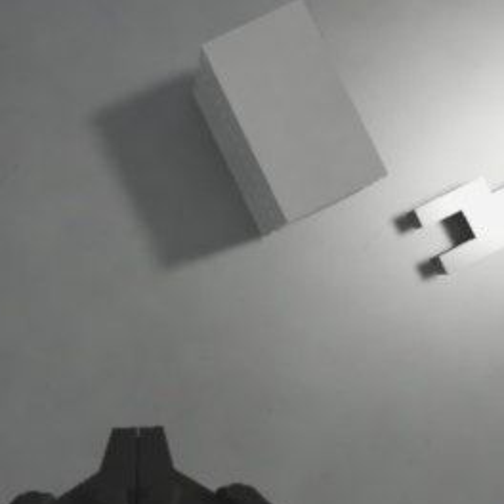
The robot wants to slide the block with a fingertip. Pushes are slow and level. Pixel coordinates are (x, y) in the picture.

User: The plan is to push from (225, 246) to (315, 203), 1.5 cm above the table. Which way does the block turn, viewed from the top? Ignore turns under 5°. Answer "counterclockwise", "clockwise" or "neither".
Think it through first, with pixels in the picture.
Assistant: In the picture, it goes mostly right.
The center of mass is at (280, 129). Projected to the push's height, it's at (274, 137).
The push's line passes below the center of mass.
Pushing right, below the center of mass, turns it counterclockwise.
Answer: counterclockwise
